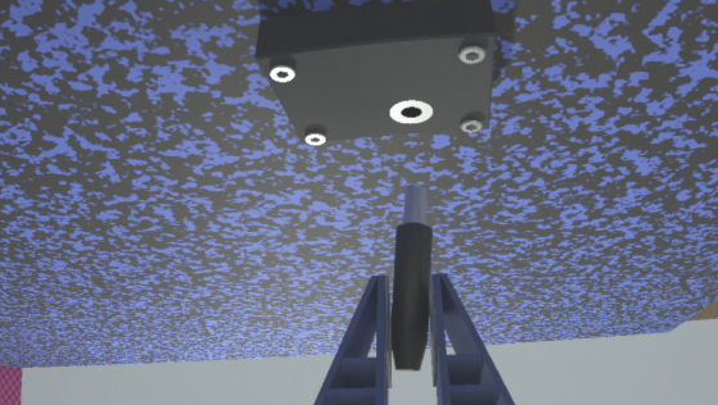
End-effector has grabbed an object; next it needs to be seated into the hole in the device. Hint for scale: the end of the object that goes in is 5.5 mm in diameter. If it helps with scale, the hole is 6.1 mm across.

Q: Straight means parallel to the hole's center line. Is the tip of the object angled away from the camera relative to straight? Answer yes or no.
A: no
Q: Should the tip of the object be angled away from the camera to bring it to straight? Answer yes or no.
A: yes
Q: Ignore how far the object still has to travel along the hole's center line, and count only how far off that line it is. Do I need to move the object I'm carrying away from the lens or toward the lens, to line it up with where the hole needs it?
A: I need to move it away from the lens.
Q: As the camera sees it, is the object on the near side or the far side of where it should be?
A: the near side
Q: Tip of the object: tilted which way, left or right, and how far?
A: 5° to the right
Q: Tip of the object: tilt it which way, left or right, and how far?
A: 5° to the left
